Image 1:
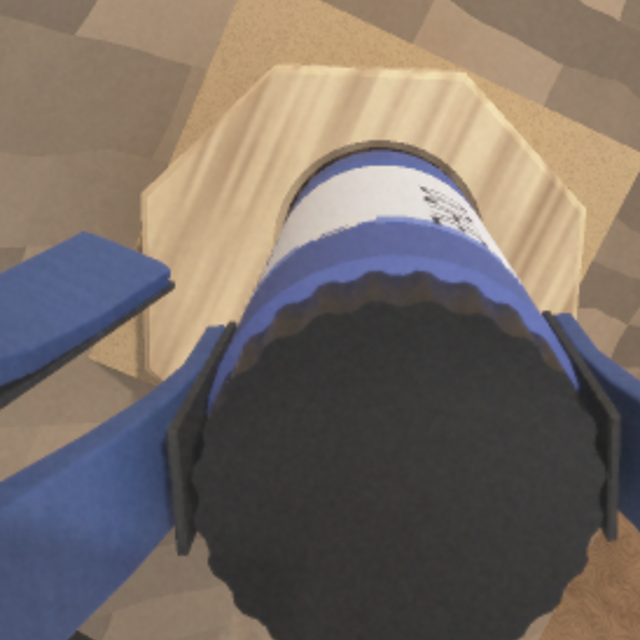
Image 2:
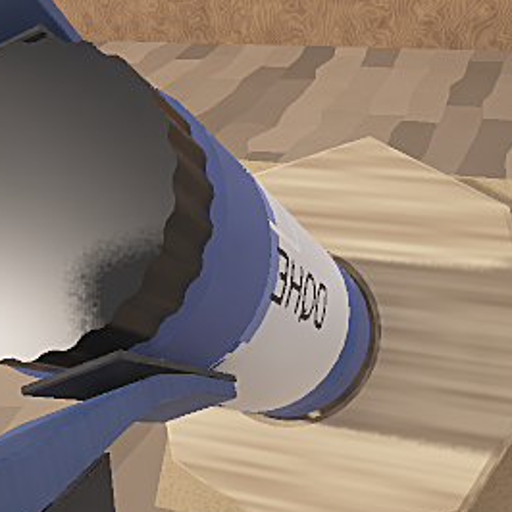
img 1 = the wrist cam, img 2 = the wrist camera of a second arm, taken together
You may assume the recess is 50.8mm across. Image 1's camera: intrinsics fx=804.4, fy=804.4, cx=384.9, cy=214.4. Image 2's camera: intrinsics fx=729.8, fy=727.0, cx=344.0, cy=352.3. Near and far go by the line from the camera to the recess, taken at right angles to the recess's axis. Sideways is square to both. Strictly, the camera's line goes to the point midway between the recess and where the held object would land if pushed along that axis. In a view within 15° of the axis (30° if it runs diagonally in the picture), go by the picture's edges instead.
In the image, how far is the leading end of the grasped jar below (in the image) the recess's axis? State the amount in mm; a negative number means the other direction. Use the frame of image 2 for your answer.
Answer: -0.2
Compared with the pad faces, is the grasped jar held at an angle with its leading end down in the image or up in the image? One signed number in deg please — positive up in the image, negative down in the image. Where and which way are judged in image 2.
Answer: -1
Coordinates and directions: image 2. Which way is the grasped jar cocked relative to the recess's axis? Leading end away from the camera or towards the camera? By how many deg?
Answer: 0°
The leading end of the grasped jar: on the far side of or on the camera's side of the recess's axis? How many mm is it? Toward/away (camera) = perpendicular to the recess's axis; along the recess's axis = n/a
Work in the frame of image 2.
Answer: far side, 0.5 mm
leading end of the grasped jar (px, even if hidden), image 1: [381, 245]
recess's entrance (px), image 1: [379, 245]
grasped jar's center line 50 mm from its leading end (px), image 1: [385, 306]
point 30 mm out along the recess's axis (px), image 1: [381, 277]
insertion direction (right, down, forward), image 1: [-0.02, -0.20, 0.98]
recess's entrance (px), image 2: [290, 334]
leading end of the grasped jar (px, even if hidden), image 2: [288, 333]
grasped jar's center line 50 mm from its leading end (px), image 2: [221, 298]
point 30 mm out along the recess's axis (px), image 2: [253, 316]
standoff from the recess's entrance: 0.3 mm
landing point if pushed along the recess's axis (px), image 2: [289, 333]
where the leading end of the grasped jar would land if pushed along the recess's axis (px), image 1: [381, 244]
